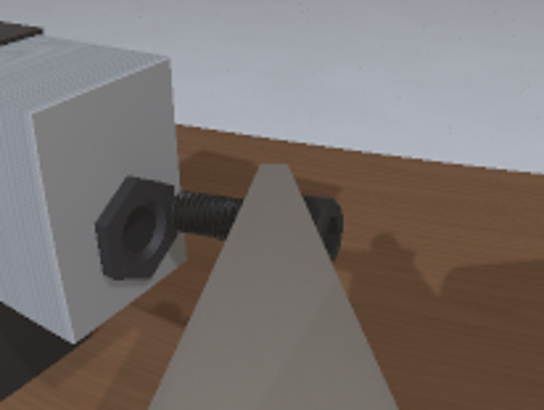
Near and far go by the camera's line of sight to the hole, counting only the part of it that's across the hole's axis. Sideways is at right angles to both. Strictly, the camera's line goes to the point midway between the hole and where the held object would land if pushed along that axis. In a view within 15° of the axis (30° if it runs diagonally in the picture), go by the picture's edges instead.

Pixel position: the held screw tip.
(181, 210)
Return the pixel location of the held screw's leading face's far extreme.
(191, 214)
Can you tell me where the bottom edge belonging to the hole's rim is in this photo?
(136, 255)
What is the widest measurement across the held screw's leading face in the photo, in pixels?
41
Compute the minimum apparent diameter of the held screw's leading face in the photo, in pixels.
22
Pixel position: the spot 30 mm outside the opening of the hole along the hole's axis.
(259, 272)
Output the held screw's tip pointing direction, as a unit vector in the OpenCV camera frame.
[-0.90, -0.04, 0.44]
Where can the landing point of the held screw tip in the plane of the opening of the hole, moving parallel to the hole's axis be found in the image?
(173, 208)
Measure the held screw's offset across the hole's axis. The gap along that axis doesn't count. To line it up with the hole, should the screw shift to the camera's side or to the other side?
the camera's side
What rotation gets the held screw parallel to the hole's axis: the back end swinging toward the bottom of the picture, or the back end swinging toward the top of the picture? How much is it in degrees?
7 degrees down
